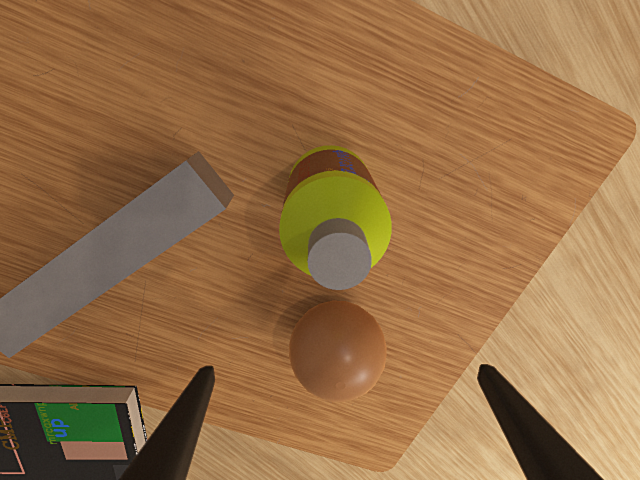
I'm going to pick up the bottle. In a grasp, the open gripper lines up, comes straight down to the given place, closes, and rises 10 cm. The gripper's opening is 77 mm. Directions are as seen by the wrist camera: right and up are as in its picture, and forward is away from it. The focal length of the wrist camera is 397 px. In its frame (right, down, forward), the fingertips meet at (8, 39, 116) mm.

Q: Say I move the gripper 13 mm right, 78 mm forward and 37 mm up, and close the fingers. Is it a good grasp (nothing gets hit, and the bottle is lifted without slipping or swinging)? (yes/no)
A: yes

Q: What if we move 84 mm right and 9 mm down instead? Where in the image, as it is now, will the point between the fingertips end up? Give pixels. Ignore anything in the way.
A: (634, 405)

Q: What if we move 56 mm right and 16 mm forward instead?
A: (511, 356)

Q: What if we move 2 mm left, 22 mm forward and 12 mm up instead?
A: (336, 316)

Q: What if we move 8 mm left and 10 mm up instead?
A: (320, 339)

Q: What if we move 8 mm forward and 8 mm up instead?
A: (345, 338)

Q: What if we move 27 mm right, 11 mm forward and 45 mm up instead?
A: (428, 220)

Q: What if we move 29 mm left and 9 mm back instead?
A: (240, 384)

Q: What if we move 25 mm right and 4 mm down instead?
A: (431, 385)
